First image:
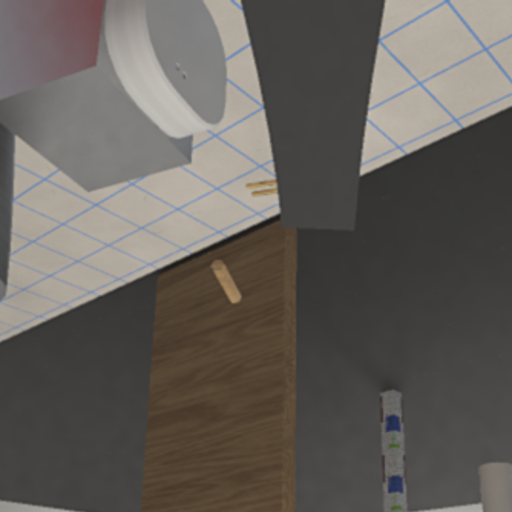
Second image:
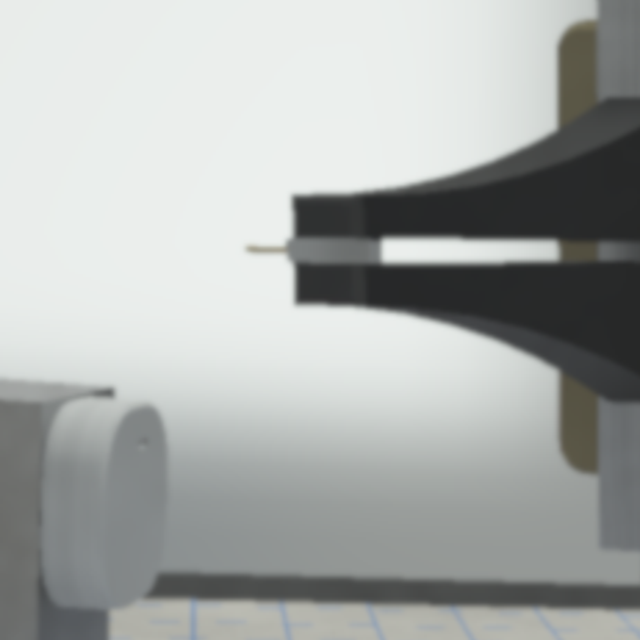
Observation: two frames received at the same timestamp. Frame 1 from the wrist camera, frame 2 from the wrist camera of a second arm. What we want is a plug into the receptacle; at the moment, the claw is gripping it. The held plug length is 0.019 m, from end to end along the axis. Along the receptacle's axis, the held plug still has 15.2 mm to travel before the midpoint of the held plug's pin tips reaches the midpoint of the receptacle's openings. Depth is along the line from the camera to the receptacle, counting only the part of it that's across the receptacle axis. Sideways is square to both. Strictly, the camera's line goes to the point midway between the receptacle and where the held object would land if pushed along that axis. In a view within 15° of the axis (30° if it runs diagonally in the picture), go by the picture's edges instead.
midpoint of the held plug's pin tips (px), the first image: (249, 190)
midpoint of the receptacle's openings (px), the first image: (181, 71)
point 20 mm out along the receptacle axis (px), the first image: (271, 41)
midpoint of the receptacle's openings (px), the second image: (144, 443)
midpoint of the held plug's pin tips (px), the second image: (248, 249)
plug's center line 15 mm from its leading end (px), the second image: (348, 250)
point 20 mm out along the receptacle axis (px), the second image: (276, 453)
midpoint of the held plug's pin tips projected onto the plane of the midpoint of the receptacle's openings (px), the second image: (145, 241)
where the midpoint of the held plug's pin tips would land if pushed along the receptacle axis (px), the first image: (178, 208)

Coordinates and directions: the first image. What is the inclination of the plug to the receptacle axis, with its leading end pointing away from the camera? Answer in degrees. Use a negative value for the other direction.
0

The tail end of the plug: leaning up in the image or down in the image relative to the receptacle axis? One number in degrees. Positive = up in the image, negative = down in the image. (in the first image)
-5

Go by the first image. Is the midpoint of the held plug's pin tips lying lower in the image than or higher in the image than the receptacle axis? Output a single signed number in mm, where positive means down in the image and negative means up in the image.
24

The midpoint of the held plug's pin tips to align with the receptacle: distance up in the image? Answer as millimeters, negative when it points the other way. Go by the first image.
24

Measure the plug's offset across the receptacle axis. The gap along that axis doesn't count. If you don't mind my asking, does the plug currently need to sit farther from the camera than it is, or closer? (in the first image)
farther

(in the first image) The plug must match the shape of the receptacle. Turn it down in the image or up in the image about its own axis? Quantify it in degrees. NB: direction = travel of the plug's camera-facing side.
Can't tell exactly from this view: somewhere between 28° up and 7° down. A closer look or another angle would help.

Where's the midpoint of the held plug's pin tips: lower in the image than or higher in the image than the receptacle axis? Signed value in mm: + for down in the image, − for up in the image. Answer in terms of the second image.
-30

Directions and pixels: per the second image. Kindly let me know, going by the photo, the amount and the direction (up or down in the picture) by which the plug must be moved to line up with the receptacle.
Down, 30 mm

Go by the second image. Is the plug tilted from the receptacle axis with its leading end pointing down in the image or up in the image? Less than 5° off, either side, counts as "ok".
ok
